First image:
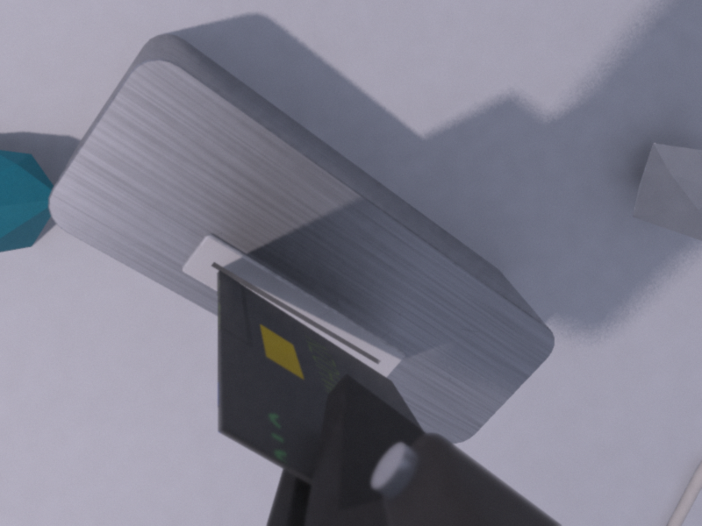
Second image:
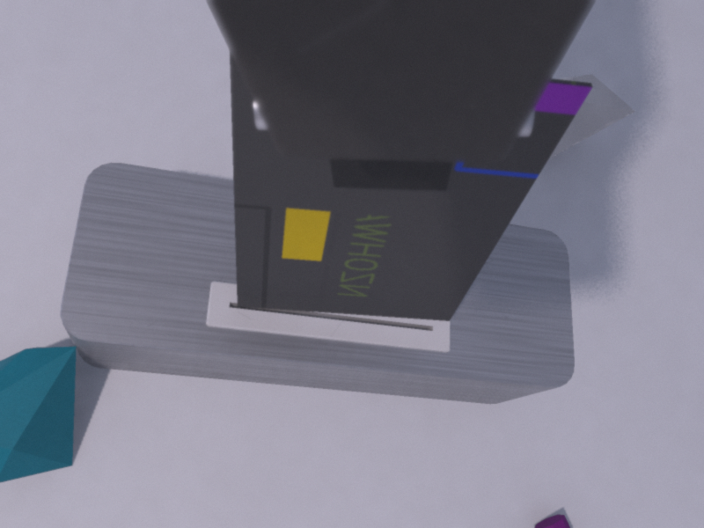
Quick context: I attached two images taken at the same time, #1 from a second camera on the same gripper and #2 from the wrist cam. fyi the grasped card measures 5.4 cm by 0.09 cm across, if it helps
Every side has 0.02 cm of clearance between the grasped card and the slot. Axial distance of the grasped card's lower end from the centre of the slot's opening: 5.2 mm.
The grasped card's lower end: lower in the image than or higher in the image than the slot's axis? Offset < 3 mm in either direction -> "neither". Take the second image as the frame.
neither
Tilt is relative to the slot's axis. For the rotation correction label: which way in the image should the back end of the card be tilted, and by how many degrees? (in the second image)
Right, 7°
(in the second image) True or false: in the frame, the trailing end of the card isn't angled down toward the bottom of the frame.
True
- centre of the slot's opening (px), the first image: [301, 316]
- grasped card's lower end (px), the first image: [308, 328]
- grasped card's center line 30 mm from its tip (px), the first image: [326, 372]
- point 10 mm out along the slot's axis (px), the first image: [306, 336]
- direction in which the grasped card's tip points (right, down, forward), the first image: [-0.18, -0.21, 0.96]
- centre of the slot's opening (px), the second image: [334, 317]
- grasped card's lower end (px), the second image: [345, 312]
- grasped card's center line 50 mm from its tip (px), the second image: [376, 202]
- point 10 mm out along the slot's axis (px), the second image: [344, 307]
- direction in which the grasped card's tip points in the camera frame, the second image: [-0.13, 0.48, 0.87]
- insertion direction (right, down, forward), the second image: [-0.26, 0.31, 0.92]
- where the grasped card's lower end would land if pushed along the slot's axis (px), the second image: [339, 317]
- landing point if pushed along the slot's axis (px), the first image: [305, 318]
